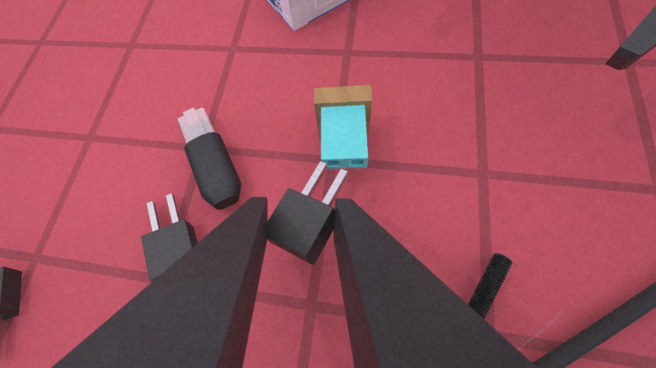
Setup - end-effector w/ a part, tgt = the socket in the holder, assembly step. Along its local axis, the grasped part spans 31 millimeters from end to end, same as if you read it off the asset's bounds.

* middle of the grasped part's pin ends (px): x=334, y=167
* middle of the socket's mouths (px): x=344, y=163
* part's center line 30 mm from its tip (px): x=288, y=246
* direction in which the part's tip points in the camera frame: [0.51, -0.81, 0.29]
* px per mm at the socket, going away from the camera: 1.3
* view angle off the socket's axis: 63.4°
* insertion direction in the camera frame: [0.04, -0.90, 0.43]
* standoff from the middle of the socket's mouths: 3 mm
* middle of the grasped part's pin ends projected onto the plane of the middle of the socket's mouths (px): x=334, y=160

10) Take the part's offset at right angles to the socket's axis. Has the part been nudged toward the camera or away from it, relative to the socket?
Toward it

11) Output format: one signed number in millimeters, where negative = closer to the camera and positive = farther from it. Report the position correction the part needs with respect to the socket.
2

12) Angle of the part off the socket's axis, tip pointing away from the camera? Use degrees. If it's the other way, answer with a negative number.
-1.9

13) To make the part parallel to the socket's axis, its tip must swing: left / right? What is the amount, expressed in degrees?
left, 28.9°

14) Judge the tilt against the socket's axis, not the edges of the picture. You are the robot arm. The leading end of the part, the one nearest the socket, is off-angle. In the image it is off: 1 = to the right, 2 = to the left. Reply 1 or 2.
1

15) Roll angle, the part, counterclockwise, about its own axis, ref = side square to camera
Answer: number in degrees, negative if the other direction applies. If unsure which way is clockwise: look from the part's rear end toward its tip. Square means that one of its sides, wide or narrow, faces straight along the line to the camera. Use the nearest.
26.1

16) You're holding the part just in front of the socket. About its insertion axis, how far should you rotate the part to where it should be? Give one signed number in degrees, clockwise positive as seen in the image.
+11.9°

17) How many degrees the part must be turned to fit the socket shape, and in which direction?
11.9° clockwise

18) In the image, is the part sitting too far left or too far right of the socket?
Left

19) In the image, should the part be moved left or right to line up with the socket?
Right

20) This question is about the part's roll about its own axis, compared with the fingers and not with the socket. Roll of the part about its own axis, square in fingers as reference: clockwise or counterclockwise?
counterclockwise
